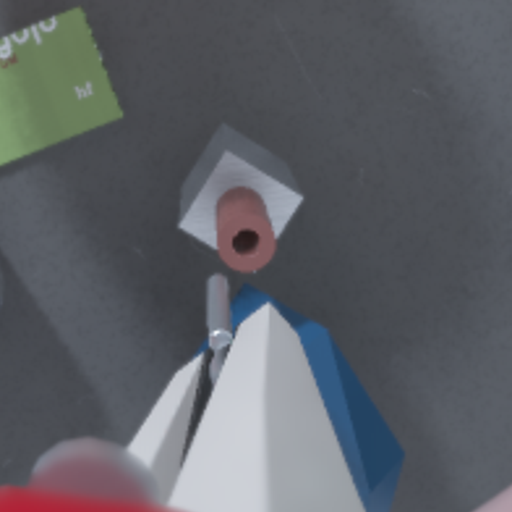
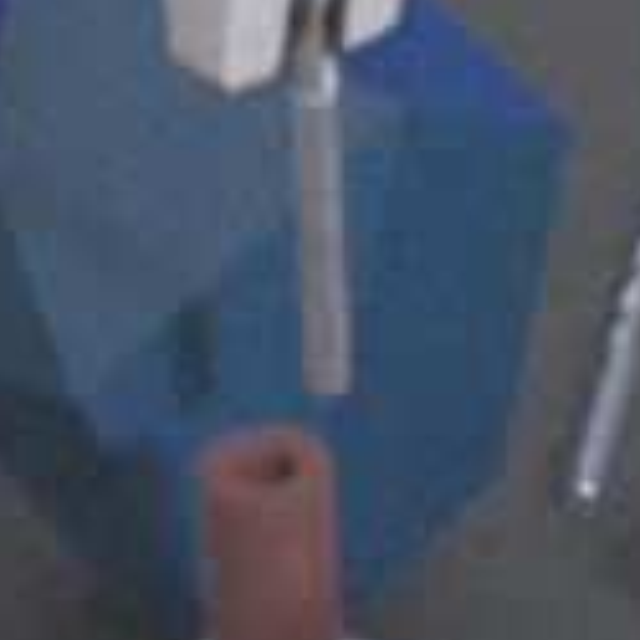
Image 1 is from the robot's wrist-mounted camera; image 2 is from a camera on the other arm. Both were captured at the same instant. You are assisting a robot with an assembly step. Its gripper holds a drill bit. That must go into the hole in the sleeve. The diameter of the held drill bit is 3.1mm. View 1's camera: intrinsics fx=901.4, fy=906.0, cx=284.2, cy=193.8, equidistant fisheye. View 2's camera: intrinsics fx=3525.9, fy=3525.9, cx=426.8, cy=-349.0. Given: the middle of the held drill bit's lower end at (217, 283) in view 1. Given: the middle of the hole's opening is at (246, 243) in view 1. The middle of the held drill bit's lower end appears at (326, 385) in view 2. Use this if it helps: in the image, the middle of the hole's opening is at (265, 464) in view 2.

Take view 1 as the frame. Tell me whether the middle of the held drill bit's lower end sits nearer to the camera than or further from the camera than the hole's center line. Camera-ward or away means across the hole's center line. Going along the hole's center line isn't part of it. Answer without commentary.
Further
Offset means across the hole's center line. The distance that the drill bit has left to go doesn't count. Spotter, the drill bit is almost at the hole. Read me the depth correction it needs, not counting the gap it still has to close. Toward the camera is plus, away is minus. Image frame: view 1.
+5.1 mm
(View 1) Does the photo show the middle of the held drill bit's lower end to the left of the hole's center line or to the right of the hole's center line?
Left
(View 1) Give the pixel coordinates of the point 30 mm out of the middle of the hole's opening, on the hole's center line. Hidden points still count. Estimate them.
(259, 311)
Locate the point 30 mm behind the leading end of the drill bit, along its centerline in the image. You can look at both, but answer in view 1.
(222, 362)
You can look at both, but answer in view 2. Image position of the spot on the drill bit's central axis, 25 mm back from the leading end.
(312, 68)
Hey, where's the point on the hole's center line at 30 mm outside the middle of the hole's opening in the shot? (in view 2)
(243, 76)
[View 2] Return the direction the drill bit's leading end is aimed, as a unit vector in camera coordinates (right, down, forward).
[0.03, 0.92, 0.39]
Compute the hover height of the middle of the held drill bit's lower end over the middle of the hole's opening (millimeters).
2.2 mm
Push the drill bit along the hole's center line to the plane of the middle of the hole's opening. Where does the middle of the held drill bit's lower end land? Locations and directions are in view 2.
(328, 412)
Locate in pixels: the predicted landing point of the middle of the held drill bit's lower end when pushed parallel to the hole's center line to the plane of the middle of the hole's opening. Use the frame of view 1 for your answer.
(217, 279)
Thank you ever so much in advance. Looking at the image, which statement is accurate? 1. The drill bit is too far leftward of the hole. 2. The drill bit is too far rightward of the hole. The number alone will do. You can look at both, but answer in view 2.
2
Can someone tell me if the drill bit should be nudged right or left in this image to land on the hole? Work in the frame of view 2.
It should be nudged left.
